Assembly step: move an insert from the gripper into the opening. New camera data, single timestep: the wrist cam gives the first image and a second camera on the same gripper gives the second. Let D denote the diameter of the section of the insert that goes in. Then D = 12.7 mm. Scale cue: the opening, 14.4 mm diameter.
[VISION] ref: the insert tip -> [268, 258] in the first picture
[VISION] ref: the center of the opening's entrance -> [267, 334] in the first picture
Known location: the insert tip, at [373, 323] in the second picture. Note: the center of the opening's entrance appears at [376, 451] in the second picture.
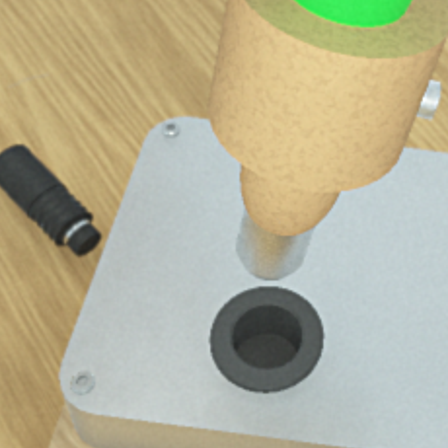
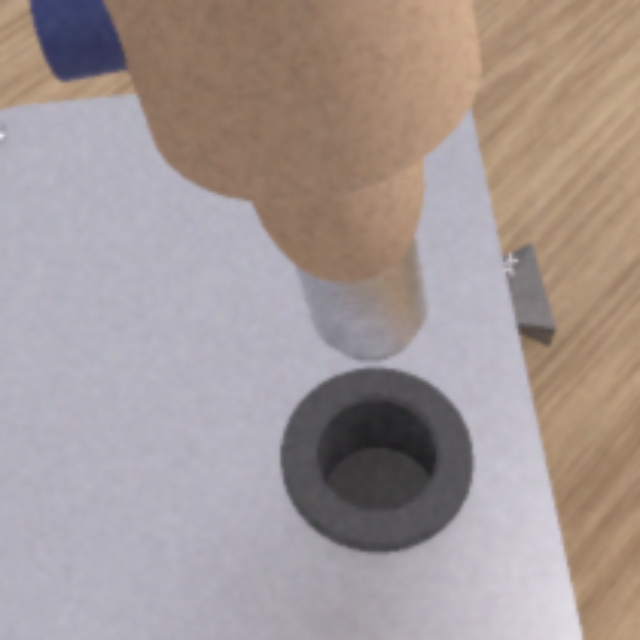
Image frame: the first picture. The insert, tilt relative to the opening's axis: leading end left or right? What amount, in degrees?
8.7° left

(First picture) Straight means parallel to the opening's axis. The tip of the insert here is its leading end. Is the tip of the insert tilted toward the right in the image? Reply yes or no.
no

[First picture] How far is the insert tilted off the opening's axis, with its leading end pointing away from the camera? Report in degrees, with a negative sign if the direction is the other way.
-5.7
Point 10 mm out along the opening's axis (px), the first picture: [268, 309]
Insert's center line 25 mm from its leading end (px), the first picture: [295, 162]
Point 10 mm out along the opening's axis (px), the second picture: [373, 409]
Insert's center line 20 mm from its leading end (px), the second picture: [340, 192]
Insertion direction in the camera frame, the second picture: [0.10, 0.71, 0.70]
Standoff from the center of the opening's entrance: 28.9 mm
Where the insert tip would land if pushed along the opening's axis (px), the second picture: [381, 454]
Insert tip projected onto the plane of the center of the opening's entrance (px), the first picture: [264, 337]

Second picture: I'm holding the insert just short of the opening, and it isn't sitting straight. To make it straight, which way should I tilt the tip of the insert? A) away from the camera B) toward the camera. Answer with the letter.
A

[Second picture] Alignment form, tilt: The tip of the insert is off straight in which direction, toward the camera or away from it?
The tip is off straight by 7.6° toward the camera.
